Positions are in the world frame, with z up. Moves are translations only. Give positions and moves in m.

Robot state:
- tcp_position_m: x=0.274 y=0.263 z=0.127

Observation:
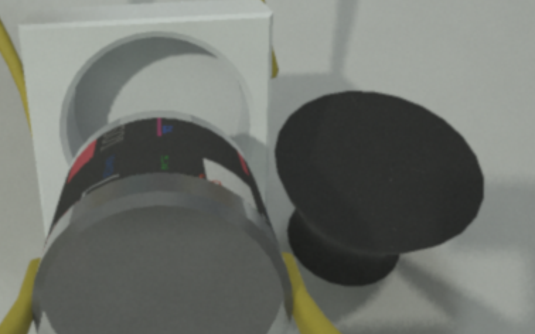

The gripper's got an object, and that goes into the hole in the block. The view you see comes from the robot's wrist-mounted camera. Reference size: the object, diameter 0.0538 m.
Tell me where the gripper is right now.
x=0.274 y=0.263 z=0.127
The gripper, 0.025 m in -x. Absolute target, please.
x=0.249 y=0.263 z=0.127
